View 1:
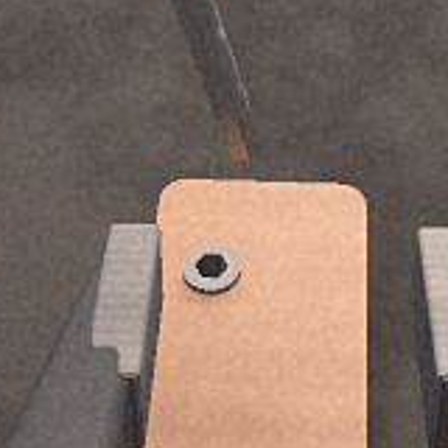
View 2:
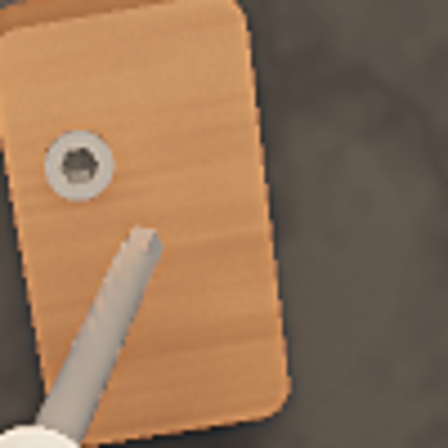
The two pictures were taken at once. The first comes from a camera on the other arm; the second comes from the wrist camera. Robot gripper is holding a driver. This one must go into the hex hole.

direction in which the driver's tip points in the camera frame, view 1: [0.17, 0.65, 0.74]

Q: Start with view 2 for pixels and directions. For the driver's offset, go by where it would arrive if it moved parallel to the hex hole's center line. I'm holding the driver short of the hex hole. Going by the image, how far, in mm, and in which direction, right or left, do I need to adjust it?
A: 7.0 mm, left

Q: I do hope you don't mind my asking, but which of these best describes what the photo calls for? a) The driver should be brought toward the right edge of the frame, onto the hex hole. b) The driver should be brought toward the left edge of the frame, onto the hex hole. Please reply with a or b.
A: b

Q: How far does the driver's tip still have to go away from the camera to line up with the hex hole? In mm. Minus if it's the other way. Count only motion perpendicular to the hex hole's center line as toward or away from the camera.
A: -3.3
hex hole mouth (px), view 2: [79, 166]
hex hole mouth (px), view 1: [211, 265]
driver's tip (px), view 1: [246, 149]
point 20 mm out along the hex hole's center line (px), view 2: [85, 201]
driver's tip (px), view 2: [143, 244]
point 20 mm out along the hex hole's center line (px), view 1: [207, 197]
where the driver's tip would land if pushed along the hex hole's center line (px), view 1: [249, 279]
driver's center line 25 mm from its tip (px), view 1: [206, 39]
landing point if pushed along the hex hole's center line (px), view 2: [126, 176]
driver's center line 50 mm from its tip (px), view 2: [83, 378]
